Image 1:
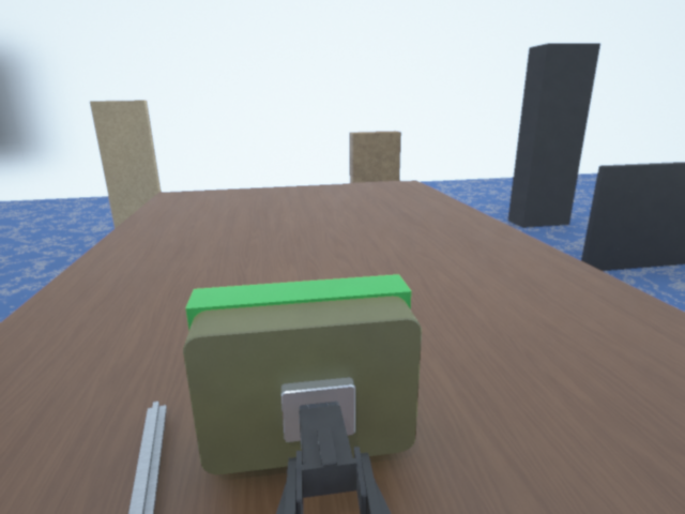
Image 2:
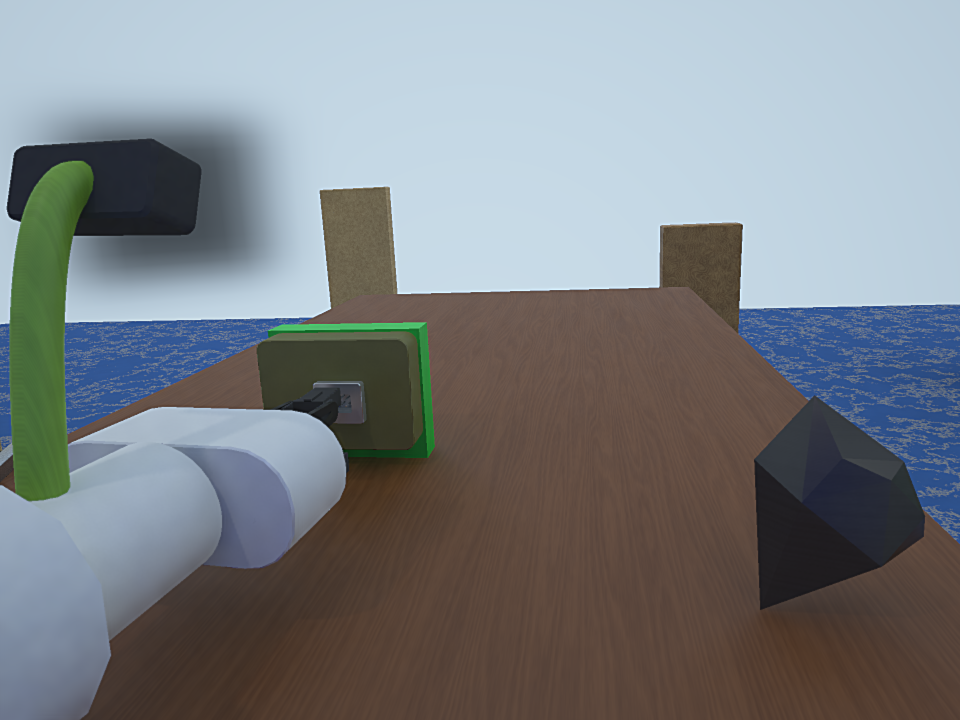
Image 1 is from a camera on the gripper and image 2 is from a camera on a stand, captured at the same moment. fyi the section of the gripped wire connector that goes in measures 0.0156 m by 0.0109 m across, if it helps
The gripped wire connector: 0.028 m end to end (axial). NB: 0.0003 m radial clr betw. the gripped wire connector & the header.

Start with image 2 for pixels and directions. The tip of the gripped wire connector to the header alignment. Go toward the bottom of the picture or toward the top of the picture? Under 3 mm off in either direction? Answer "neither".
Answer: Down
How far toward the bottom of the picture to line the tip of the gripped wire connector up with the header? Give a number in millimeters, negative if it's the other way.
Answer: 8
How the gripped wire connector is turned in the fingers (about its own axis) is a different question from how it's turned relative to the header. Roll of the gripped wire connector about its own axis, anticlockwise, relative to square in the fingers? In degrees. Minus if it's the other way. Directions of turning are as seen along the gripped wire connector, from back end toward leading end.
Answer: 0
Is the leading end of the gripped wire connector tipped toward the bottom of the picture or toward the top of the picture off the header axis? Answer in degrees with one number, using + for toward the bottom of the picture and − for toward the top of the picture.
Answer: 0
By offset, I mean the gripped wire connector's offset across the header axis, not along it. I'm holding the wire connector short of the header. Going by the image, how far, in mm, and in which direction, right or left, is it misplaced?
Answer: 1 mm, left
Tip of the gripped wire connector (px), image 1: (320,418)
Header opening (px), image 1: (319,414)
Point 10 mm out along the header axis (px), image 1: (322,432)
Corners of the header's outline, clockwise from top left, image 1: (298,405), (338,400), (339,423), (300,428)
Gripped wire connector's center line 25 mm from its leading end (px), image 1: (328,472)
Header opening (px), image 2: (338,403)
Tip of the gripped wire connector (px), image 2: (327,396)
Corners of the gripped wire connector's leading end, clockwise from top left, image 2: (314,387), (340,387), (341,405), (315,405)
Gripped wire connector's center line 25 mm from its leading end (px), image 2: (311,409)
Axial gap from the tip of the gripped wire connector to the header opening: 12 mm
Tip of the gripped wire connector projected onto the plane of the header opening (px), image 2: (335,390)
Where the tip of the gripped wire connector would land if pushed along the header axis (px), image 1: (316,398)
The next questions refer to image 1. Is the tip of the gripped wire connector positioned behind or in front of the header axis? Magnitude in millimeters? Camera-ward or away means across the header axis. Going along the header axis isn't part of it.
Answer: In front, 8 mm
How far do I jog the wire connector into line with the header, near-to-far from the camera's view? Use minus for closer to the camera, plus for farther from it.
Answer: +8 mm
